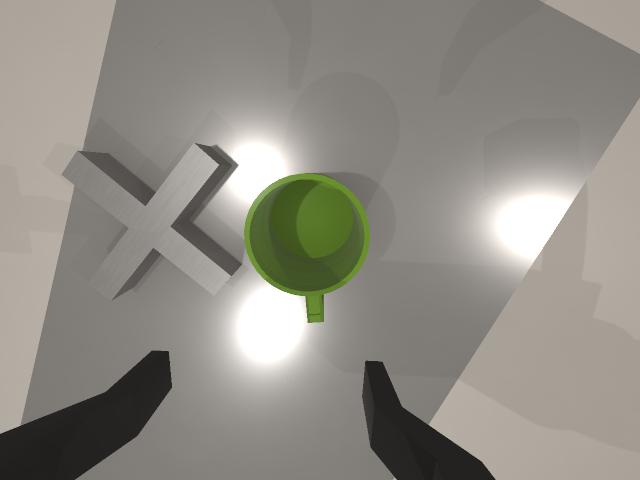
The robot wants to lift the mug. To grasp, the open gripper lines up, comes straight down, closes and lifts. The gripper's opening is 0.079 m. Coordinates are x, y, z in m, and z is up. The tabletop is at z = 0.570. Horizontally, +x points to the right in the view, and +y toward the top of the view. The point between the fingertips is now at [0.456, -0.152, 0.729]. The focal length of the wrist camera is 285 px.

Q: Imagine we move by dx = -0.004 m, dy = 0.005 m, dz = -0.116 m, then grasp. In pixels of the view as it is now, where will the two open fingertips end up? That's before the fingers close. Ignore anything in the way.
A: [240, 266] and [339, 271]

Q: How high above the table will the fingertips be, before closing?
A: 0.043 m

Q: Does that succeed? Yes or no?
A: No
